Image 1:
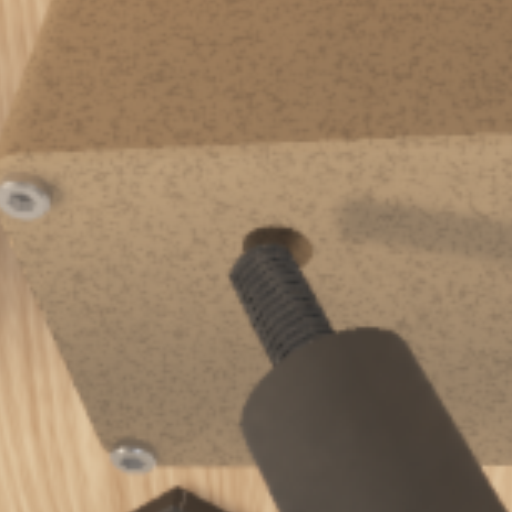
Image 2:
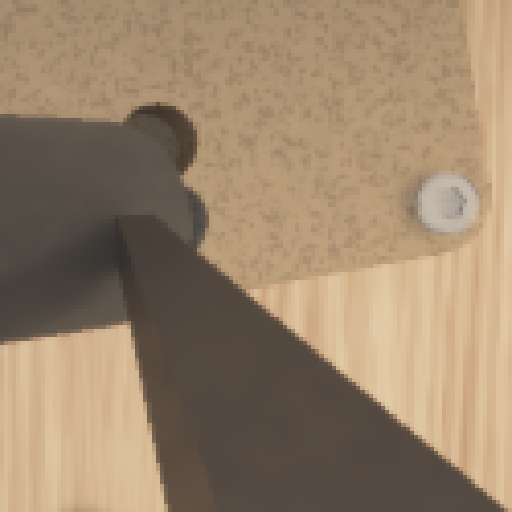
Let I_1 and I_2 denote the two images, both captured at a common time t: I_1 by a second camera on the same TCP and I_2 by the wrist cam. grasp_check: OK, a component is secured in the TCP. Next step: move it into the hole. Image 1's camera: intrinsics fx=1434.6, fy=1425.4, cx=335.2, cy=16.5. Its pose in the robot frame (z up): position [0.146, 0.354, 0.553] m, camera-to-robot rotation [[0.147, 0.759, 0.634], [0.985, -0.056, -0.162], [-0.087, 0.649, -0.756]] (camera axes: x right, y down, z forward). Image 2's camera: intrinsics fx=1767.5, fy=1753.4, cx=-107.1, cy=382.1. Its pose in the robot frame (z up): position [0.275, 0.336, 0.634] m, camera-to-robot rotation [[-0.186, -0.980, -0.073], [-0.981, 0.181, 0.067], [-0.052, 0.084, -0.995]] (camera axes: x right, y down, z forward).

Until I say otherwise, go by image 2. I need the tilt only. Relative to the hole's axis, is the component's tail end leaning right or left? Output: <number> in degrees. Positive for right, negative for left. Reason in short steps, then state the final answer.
Tip at [174, 220]
30 mm back along its center line: [42, 227]
If it were straight, that would be at [211, 218]
The difference has a component of 165.1 px left
At about 11.26 px/mm, that's 165.1 / 11.26 = 14.7 mm
Its tail end leans asin(14.7 / 30) = 29° that way, so its tip points right
Answer: -29

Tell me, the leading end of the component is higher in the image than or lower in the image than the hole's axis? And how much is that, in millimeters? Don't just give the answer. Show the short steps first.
Tip at [174, 220], hole at [156, 143]
Gap along the axis ≈ 9.9 mm
Pushed straight in, it lands at [165, 221]
Its miss has a component of 78.5 px down in the image
Scale that way ≈ 9.05 px/mm
Offset = 78.5 / 9.05 = 8.7 mm
Answer: Lower, 8.7 mm
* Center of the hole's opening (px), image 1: [277, 249]
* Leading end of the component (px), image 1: [259, 265]
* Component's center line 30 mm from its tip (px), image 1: [370, 473]
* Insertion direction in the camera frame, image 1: [0.09, -0.65, 0.76]
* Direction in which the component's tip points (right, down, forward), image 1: [-0.41, -0.59, 0.70]
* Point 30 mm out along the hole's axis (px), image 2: [187, 126]
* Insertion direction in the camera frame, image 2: [0.05, -0.08, 1.00]
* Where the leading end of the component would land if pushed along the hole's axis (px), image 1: [270, 202]

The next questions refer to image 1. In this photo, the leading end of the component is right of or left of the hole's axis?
Left

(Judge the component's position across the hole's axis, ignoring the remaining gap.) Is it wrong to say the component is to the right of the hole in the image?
Yes

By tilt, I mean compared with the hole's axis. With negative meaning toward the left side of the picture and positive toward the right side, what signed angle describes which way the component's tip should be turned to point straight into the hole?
+29°

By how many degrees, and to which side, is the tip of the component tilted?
29° to the left
